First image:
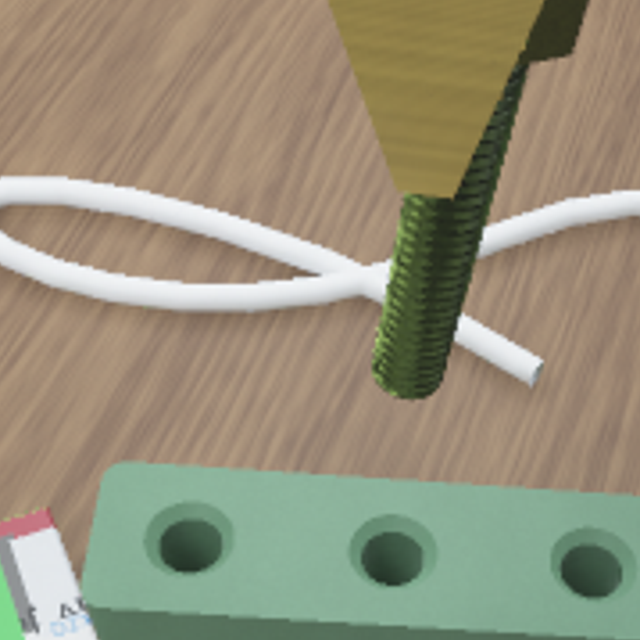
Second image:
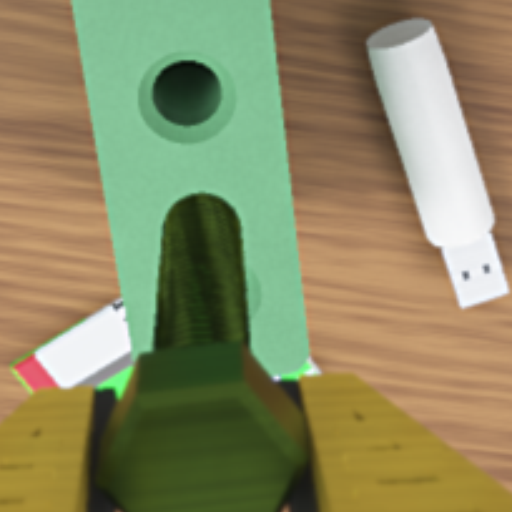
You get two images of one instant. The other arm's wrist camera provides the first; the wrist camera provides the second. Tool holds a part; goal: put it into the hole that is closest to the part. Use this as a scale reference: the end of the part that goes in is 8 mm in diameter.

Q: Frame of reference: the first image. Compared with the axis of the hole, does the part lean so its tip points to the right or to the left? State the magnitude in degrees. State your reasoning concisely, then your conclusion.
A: Tip at (407, 373)
20 mm back along its center line: (441, 228)
If it were straight, that would be at (419, 228)
The difference has a component of 21.8 px to the right
At about 10.83 px/mm, that's 21.8 / 10.83 = 2.0 mm
Its rear end leans asin(2.0 / 20) = 6° that way, so its tip points to the left
Final answer: left, 6°
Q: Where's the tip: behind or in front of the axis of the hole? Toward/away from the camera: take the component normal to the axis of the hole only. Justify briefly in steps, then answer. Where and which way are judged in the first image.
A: The first image: tip at (407, 373), hole at (393, 551)
The second image: tip at (201, 228), hole at (187, 98)
Let g be the gap along the axis, d the offset away from the first image's camera, and s the offset to the right in the first image
s ≈ -0.2 mm
In the first image it looks 19.0 mm out along the axis: 0.53 g + 0.85 d = 19.0
In the second image it looks 0.7 mm across the axis (right is positive): -1.0 d - 0.05 s = 0.7
Solving: g = 37.0 mm, d = -0.7 mm
Final answer: in front
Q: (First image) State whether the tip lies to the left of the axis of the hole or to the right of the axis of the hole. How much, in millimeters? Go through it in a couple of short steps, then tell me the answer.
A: Tip at (407, 373), hole at (393, 551)
Gap along the axis ≈ 36.9 mm
Pushed straight in, it lands at (391, 556)
Its miss has a component of 1.2 px to the left
Scale that way ≈ 7.45 px/mm
Offset = 1.2 / 7.45 = 0.2 mm
Final answer: left, 0.2 mm
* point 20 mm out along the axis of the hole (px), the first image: (400, 462)
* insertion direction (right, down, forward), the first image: [-0.07, 0.49, 0.87]
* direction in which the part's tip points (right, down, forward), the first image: [-0.17, 0.49, 0.85]
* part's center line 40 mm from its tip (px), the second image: (201, 416)
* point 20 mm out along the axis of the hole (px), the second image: (190, 161)
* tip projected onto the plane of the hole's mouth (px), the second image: (193, 98)
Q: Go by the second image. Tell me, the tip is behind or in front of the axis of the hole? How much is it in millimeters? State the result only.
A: behind, 0.1 mm
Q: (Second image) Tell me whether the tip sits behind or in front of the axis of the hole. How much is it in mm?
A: behind, 0.1 mm
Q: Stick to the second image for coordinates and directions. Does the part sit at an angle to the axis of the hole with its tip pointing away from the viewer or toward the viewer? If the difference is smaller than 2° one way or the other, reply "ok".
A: away
